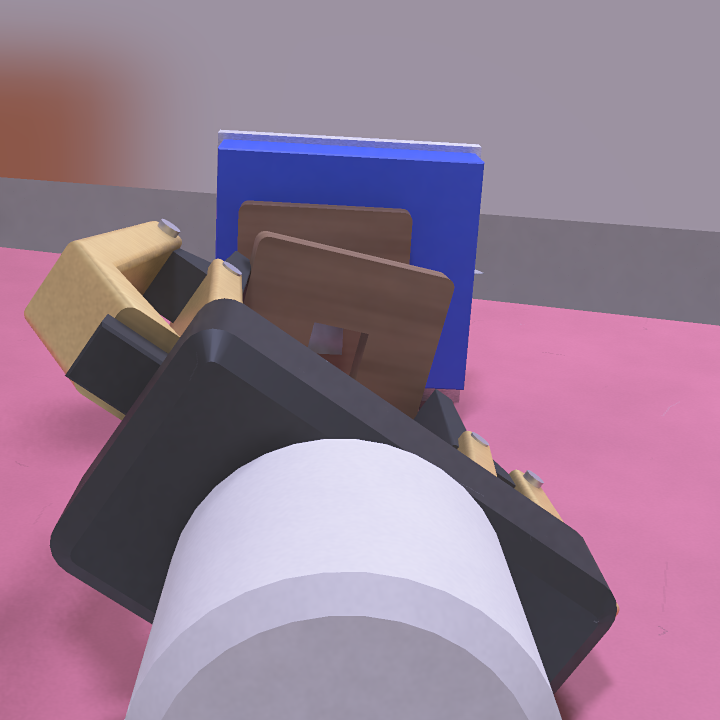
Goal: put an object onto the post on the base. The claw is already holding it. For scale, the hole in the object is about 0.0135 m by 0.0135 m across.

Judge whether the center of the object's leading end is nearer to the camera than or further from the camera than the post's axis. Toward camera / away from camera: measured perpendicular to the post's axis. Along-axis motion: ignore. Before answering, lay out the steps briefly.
Leading end at (329, 346), post at (321, 333)
Gap along the axis ≈ 5.6 mm
Pushed straight on, it lands at (329, 339)
Its miss has a component of 6.8 px further from the camera
Scale that way ≈ 3.88 px/mm
Offset = 6.8 / 3.88 = 1.8 mm
Final answer: Further
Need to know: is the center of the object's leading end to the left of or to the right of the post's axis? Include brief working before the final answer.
Leading end at (329, 346), post at (321, 333)
Gap along the axis ≈ 5.6 mm
Pushed straight on, it lands at (329, 339)
Its miss has a component of 7.9 px to the right
Scale that way ≈ 4.03 px/mm
Offset = 7.9 / 4.03 = 2.0 mm
Final answer: Right
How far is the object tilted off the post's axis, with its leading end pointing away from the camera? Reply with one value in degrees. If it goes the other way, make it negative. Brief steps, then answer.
Leading end at (329, 346)
10 mm back along its center line: (336, 358)
If it were straight, that would be at (329, 358)
The difference has a component of 0.4 px further from the camera
At about 4.07 px/mm, that's 0.4 / 4.07 = 0.1 mm
Its tail end leans asin(0.1 / 10) = 1° that way, so its leading end points nearer to the camera
Final answer: -1
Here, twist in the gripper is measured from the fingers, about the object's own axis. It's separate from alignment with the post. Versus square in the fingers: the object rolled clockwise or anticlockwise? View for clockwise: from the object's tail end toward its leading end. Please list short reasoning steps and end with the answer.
Across its leading end, its midline runs from (233, 325) to (421, 366)
Square in the fingers, that would run from (248, 293) to (406, 396)
So it's rolled about 21° anticlockwise
Final answer: Anticlockwise
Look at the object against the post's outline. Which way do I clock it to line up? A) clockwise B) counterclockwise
B
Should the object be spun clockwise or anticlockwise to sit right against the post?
anticlockwise
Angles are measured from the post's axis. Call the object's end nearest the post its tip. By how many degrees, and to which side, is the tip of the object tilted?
9° to the left
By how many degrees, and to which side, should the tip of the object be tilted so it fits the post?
9° to the right
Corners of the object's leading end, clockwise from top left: (257, 228), (449, 273), (395, 454), (209, 418)
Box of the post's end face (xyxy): [299, 311, 344, 354]
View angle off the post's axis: 16°
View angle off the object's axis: 19°
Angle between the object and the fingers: 9°
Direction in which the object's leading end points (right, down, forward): [-0.19, -0.30, 0.94]
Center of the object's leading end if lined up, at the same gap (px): (321, 339)
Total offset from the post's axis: 2.6 mm
